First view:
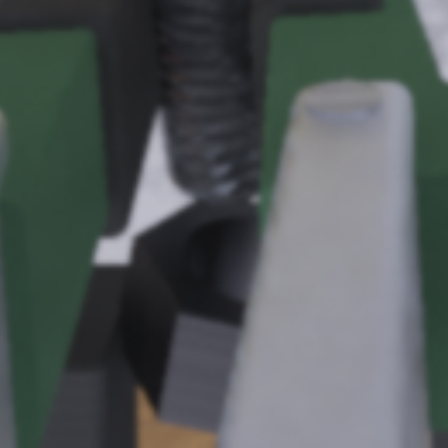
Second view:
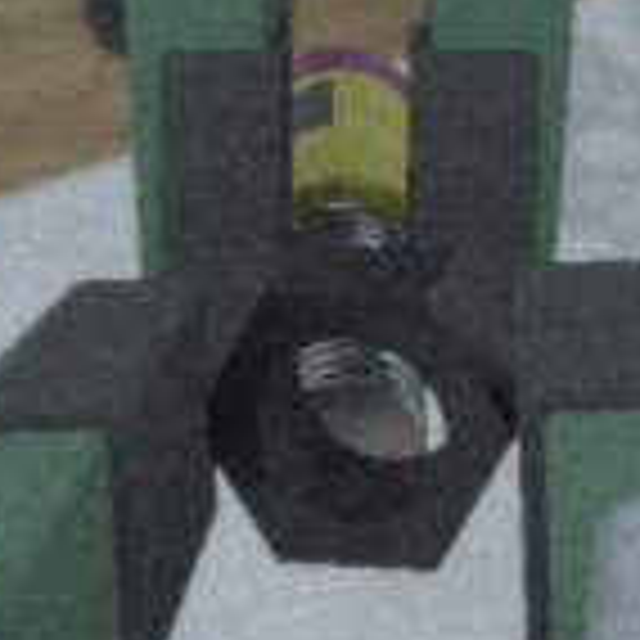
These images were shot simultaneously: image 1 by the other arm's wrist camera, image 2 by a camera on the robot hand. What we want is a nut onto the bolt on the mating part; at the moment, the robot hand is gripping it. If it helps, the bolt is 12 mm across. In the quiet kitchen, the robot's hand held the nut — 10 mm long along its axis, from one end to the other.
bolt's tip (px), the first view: (229, 163)
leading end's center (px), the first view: (256, 259)
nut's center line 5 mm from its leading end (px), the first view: (245, 310)
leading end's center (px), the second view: (386, 373)
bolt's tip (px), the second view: (351, 449)
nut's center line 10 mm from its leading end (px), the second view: (350, 431)
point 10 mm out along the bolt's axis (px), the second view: (354, 535)
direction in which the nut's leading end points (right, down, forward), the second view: [0.19, -0.16, 0.97]
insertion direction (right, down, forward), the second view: [-0.08, -0.34, 0.94]
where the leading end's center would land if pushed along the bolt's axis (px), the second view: (384, 347)
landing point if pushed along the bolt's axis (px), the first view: (252, 228)
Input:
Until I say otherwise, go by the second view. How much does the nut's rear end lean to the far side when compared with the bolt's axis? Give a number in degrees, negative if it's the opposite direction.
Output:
-11
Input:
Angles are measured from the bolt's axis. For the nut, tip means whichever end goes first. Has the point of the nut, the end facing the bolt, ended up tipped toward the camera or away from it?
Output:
Away from it
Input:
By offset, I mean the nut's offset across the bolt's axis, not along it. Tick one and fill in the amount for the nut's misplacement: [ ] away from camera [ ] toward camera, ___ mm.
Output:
Toward camera, 9 mm
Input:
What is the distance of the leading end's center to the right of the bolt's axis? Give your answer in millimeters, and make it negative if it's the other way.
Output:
3
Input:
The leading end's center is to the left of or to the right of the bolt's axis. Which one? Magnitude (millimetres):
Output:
right, 3 mm
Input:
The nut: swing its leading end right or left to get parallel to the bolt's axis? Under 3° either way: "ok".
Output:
left
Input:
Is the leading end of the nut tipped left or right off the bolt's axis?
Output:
right
